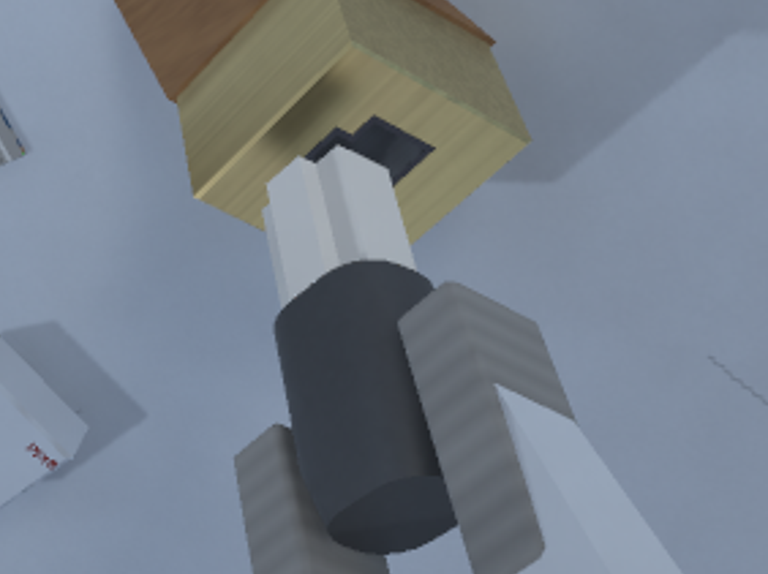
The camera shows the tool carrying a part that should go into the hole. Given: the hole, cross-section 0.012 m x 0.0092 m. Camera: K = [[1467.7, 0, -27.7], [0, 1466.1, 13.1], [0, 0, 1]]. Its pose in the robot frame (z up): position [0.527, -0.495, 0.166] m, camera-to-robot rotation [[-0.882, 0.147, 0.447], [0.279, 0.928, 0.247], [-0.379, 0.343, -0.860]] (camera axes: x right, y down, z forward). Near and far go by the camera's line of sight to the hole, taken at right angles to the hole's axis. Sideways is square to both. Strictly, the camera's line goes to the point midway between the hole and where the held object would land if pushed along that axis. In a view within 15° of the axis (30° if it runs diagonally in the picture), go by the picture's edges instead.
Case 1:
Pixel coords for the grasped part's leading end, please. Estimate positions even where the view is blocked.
(323, 187)
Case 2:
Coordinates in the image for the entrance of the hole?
(360, 172)
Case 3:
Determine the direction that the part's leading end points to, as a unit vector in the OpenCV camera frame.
[0.00, -0.67, 0.74]
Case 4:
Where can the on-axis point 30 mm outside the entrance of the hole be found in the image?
(431, 399)
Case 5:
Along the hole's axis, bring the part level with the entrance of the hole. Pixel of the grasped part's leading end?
(312, 148)
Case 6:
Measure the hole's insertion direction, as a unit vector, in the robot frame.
[0.27, -0.36, -0.89]
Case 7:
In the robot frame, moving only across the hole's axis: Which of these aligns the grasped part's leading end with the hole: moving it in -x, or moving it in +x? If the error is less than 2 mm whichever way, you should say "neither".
-x
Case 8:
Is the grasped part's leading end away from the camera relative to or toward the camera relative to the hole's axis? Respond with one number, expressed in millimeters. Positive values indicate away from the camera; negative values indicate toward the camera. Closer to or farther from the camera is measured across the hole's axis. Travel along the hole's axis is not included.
-5.1
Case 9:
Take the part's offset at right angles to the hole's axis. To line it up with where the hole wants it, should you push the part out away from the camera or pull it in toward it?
Push out
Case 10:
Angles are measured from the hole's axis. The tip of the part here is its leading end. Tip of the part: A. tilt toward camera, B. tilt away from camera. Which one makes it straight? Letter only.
B
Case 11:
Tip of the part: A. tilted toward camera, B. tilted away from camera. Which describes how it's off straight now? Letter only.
A
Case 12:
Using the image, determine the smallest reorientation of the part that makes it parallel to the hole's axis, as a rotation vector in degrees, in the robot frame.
[5, -1, 2]
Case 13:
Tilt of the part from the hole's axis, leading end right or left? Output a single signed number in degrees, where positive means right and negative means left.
+1
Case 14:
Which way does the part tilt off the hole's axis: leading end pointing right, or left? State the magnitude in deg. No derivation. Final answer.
Right, 1°
